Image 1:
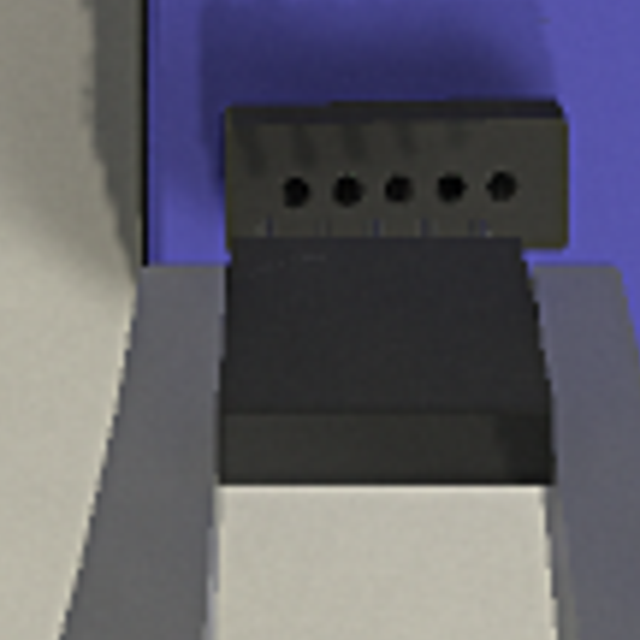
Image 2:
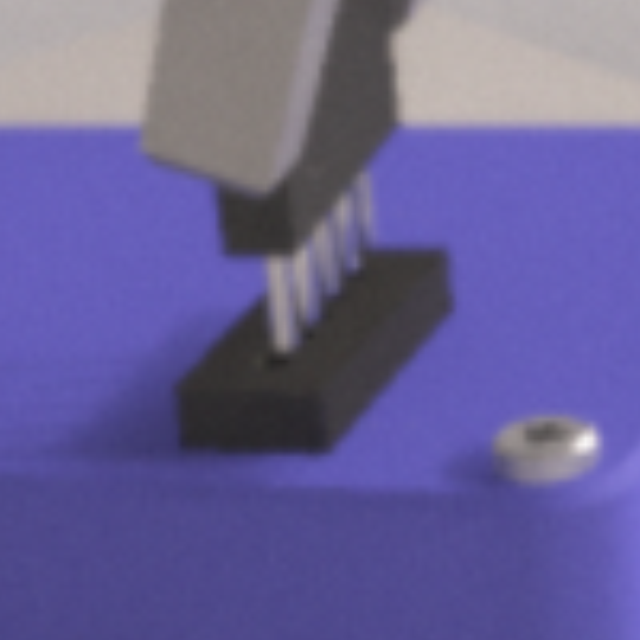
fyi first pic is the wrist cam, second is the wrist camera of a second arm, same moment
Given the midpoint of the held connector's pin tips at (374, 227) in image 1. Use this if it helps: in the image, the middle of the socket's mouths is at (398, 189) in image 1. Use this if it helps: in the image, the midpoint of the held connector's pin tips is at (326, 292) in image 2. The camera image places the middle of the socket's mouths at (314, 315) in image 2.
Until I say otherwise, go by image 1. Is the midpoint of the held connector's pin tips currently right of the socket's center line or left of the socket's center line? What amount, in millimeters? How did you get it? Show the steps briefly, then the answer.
Tip at (374, 227), socket at (398, 189)
Gap along the axis ≈ 2.3 mm
Pushed straight in, it lands at (371, 213)
Its miss has a component of 32.3 px left
Scale that way ≈ 14.77 px/mm
Offset = 32.3 / 14.77 = 2.2 mm
Answer: 2.2 mm left
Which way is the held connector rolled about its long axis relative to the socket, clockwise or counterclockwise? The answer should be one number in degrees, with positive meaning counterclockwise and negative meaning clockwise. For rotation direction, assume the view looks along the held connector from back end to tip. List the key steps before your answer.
Across its tip, its midline runs from (259, 227) to (488, 227)
Matched to the socket, that would run from (259, 227) to (488, 227)
So it's rolled about 0°
Answer: 0
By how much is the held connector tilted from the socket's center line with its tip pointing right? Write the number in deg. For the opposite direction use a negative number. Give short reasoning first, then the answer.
Tip at (374, 227)
20 mm back along its center line: (381, 368)
If it were straight, that would be at (405, 367)
The difference has a component of 23.4 px left
At about 17.14 px/mm, that's 23.4 / 17.14 = 1.4 mm
Its back end leans asin(1.4 / 20) = 4° that way, so its tip points right
Answer: 4
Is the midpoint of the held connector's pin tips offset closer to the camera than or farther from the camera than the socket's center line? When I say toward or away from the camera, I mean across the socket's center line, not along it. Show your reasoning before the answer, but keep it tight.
Image 1: tip at (374, 227), socket at (398, 189)
Image 2: tip at (326, 292), socket at (314, 315)
Let g be the gap along the axis, d the offset away from image 1's camera, and s the offset to the right in image 1
s ≈ -2.2 mm
In image 1 it looks 1.9 mm out along the axis: 0.39 g + 0.92 d + 0.02 s = 1.9
In image 2 it looks 1.3 mm out along the axis: 0.94 g - 0.05 d + 0.35 s = 1.3
Solving: g = 2.3 mm, d = 1.2 mm
Answer: farther
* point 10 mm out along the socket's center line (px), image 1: (414, 251)
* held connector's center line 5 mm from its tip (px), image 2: (317, 214)
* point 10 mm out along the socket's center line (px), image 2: (299, 156)
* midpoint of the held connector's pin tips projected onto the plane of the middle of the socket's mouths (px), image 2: (329, 328)
